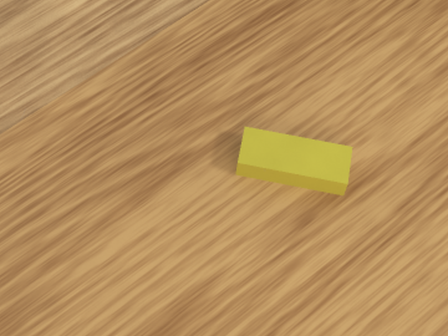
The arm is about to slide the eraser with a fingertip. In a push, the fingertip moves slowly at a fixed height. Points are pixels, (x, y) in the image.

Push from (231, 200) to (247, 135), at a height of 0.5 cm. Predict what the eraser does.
It slides, and turns clockwise by about 35° (seen from above).

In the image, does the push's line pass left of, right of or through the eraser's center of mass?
Left of it

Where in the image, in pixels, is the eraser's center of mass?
(293, 160)

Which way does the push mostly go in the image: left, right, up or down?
up
